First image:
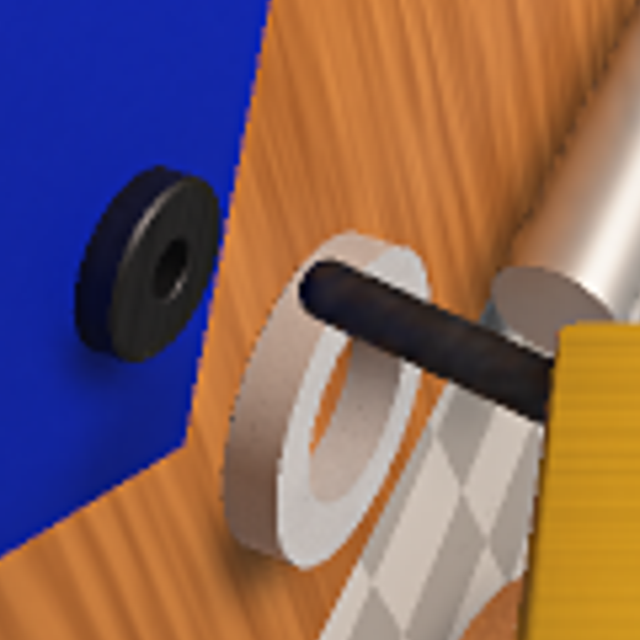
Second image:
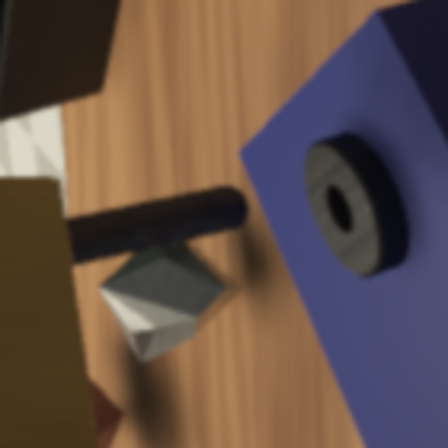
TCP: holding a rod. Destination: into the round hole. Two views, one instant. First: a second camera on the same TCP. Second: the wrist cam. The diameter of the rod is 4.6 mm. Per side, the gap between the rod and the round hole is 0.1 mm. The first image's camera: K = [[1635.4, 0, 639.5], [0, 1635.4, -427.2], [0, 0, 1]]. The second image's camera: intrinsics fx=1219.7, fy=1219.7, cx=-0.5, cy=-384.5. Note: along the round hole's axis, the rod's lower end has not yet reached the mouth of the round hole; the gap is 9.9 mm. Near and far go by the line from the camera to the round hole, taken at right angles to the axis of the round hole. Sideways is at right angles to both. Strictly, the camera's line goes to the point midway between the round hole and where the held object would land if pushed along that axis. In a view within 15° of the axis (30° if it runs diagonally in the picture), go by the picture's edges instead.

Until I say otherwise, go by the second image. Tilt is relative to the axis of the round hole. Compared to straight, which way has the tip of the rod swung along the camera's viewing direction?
Away from the camera

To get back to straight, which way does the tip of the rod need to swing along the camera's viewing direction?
Toward the camera

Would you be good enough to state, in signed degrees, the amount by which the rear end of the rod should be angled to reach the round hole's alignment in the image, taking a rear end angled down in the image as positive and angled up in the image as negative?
+5°

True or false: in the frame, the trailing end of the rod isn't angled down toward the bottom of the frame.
True

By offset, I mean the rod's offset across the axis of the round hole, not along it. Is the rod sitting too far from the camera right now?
Yes

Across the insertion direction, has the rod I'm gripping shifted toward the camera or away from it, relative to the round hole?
It has shifted away from the camera.

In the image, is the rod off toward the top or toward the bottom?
Top

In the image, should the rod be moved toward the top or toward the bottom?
Bottom

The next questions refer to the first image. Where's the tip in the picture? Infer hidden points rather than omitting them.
(303, 278)

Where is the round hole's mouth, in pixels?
(171, 269)

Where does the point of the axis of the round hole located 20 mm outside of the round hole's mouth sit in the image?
(389, 341)

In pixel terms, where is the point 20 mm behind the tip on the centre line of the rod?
(524, 381)

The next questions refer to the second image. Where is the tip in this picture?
(245, 203)

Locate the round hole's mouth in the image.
(339, 208)

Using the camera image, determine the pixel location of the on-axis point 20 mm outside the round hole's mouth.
(181, 264)

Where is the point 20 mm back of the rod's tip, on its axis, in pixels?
(85, 238)

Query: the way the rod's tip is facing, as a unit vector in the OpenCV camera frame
[0.92, 0.01, 0.40]

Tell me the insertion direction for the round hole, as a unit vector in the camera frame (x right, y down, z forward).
[0.93, -0.13, 0.34]

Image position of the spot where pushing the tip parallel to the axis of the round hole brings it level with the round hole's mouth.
(320, 178)

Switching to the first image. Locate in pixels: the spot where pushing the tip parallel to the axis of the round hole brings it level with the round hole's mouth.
(200, 245)
